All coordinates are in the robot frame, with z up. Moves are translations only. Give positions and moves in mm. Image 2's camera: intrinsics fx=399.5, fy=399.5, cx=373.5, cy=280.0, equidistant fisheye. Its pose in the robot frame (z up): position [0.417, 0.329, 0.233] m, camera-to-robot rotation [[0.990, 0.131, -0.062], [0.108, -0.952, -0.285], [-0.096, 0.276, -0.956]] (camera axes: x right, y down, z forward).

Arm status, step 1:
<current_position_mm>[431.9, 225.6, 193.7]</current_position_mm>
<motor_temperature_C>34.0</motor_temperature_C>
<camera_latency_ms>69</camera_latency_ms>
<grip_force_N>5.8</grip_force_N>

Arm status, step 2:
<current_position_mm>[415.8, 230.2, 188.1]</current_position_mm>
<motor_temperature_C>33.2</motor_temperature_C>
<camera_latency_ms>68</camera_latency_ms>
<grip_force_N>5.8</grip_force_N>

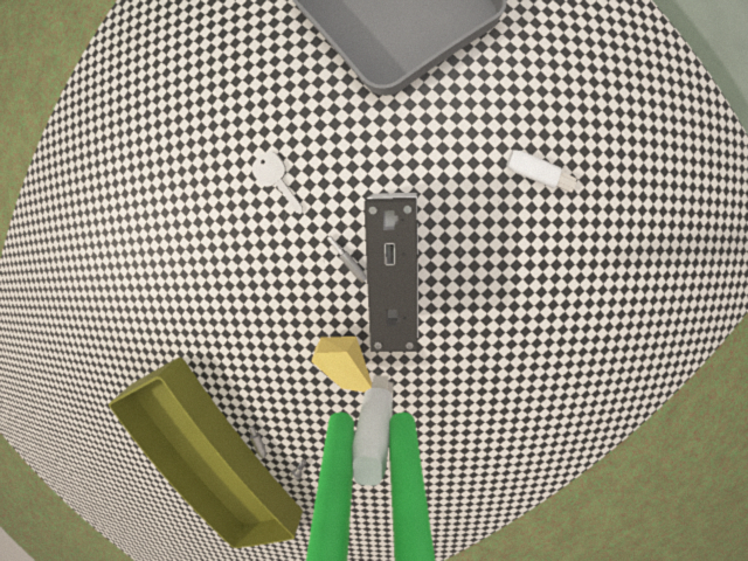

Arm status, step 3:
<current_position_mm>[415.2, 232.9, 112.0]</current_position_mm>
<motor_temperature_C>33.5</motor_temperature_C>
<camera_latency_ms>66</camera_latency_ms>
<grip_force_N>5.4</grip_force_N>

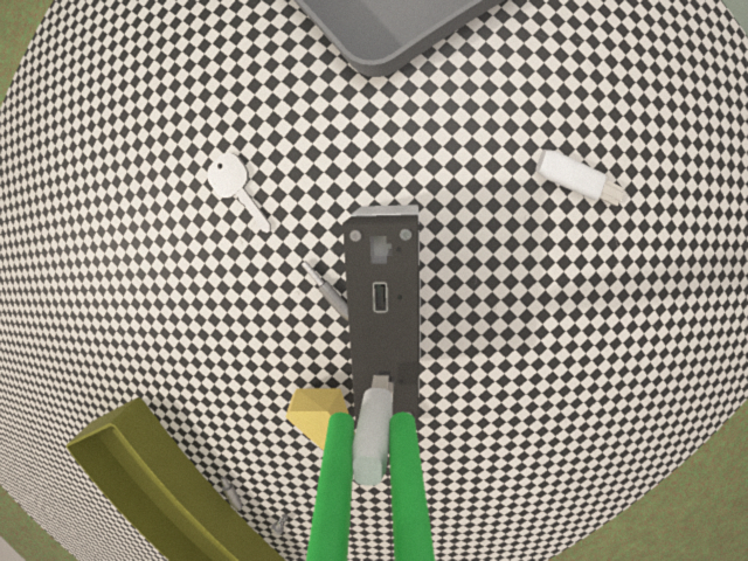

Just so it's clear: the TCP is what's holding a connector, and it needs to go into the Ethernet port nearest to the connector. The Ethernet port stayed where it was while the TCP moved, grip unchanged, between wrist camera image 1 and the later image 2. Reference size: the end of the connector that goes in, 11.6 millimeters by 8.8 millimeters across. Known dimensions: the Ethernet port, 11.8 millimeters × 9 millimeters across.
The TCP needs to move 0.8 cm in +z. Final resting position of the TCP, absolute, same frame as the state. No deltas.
[415.2, 232.9, 120.0]

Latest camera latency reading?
66 ms
